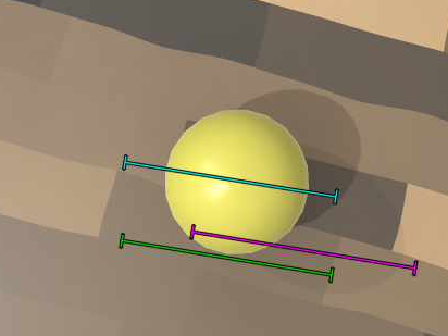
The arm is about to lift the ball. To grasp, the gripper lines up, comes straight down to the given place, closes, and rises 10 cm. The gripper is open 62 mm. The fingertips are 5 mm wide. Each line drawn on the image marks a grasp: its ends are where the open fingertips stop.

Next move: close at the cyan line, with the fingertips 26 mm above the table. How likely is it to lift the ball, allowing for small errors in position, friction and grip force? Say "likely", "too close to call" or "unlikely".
likely
